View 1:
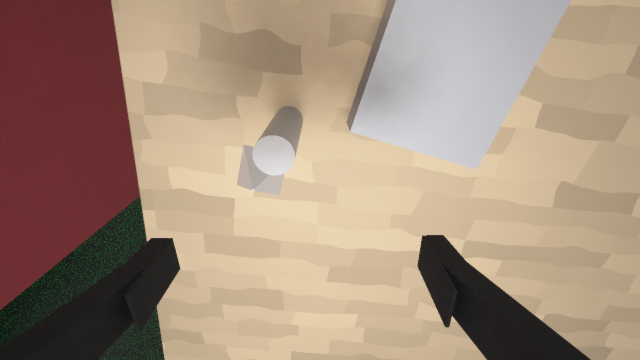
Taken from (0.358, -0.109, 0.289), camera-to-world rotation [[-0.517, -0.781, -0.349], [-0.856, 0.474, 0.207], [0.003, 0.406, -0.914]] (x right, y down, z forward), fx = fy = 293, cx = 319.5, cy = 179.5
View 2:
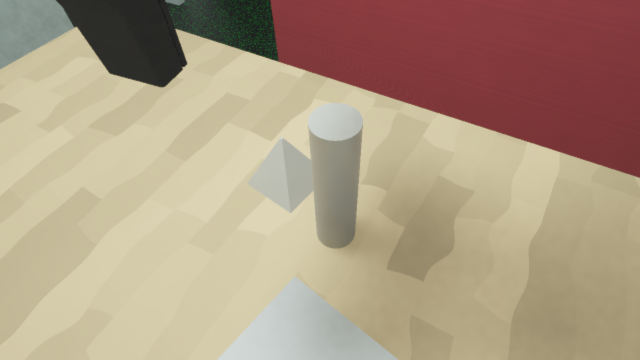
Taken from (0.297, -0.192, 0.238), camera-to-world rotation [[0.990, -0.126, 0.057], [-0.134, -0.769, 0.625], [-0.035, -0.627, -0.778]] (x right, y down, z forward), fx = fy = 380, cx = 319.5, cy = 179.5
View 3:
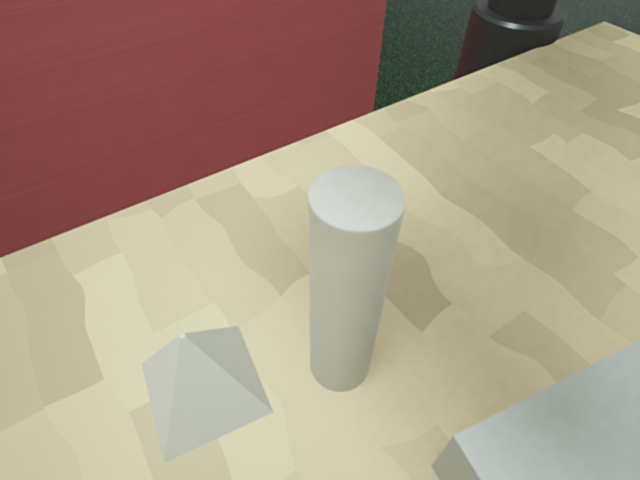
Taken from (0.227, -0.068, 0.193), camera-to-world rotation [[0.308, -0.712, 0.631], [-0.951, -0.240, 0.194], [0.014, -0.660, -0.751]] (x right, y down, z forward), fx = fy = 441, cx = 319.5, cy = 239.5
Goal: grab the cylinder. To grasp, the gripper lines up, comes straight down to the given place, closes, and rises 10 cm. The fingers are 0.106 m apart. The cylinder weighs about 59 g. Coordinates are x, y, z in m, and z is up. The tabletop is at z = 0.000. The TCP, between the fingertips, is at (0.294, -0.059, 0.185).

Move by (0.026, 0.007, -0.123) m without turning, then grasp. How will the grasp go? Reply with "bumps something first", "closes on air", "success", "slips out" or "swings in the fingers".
success

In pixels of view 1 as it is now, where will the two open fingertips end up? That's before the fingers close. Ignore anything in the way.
(215, 136) and (349, 134)

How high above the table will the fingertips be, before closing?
0.062 m

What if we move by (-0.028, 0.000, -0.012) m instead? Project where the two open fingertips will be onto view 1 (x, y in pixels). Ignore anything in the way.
(224, 275) and (433, 273)

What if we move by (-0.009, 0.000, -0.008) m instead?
(197, 256) and (422, 254)

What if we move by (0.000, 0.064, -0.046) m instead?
(131, 249) and (300, 247)

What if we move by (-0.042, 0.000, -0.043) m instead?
(254, 257) and (425, 255)

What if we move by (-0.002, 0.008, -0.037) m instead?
(197, 219) and (387, 217)

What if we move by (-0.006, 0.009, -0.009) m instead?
(180, 258) and (401, 256)

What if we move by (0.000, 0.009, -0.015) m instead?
(176, 241) and (392, 239)

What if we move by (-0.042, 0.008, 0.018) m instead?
(211, 353) and (452, 351)
